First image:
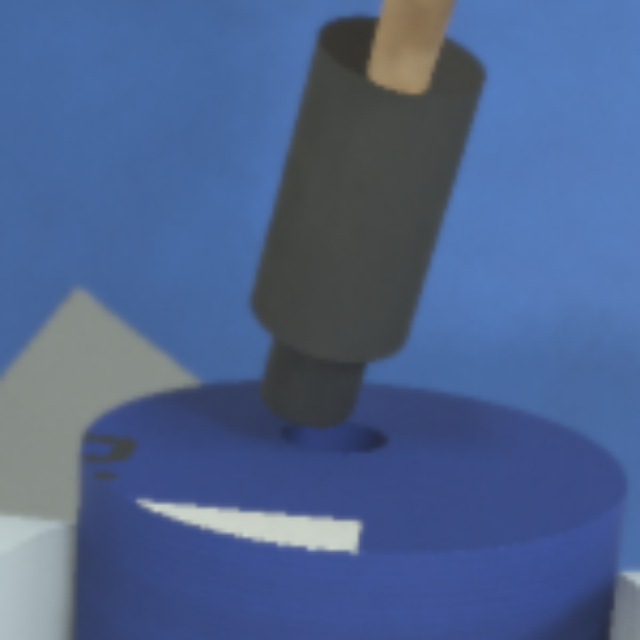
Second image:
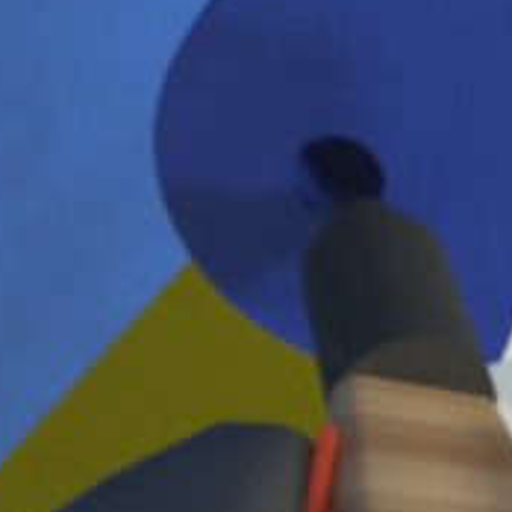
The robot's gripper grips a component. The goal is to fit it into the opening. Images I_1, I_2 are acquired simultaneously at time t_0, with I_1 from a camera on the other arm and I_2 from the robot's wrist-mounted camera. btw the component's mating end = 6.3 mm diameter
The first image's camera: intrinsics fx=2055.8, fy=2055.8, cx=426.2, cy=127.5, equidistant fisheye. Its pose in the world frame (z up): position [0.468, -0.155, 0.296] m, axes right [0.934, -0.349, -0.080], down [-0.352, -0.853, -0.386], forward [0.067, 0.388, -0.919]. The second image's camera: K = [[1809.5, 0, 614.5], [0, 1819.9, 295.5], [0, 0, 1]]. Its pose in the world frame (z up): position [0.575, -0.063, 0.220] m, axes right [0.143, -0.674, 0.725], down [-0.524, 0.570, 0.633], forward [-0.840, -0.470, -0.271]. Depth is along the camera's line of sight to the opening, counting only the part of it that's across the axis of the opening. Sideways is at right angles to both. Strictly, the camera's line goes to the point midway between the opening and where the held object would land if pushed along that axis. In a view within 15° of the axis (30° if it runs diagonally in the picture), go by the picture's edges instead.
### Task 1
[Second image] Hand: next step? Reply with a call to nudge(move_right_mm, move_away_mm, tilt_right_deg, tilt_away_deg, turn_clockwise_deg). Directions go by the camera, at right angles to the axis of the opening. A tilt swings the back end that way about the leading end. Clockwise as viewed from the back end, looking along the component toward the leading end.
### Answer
nudge(-3.3, -1.7, -15, 12, 0)
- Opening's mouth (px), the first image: (334, 436)
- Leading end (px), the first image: (306, 400)
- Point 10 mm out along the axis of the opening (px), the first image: (344, 291)
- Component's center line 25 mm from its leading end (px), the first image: (401, 58)
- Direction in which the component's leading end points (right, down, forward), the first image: [-0.25, 0.87, 0.41]
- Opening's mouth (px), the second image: (336, 178)
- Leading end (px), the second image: (362, 235)
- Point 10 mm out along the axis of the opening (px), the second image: (306, 248)
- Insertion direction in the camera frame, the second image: [0.08, -0.54, 0.84]
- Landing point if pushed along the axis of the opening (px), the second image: (371, 213)
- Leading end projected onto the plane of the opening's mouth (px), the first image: (302, 448)
